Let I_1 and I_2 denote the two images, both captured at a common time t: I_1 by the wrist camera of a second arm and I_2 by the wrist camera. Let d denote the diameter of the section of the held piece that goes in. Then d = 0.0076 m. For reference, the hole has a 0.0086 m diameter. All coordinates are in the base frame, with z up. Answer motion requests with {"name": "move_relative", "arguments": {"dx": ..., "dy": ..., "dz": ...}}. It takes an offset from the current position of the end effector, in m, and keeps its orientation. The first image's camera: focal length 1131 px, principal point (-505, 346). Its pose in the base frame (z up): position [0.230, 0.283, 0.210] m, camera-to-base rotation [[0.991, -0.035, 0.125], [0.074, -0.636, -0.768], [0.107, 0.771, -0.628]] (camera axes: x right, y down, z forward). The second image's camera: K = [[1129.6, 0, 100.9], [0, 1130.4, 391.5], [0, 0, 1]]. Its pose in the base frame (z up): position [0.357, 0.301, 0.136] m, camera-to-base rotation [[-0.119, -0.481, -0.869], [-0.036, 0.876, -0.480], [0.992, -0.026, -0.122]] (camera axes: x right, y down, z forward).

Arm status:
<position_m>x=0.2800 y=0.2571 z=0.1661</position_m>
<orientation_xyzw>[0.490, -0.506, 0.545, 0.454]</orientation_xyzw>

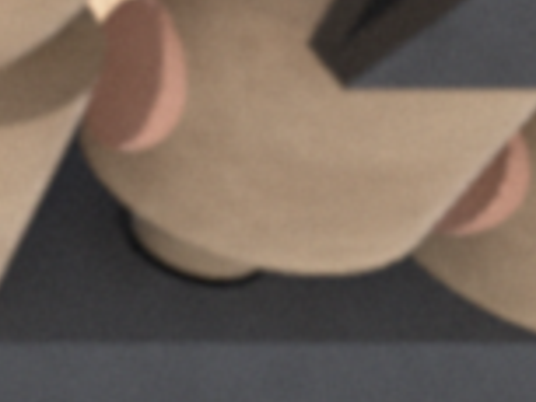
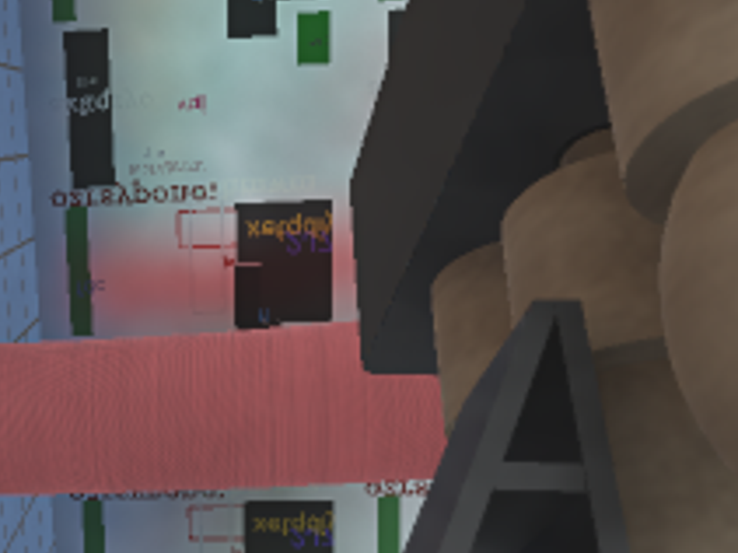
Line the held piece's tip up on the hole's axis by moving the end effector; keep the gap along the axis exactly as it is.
{"name": "move_relative", "arguments": {"dx": -0.0002, "dy": 0.0000, "dz": 0.0000}}
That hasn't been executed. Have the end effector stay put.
{"name": "move_relative", "arguments": {"dx": 0.0000, "dy": 0.0000, "dz": 0.0000}}
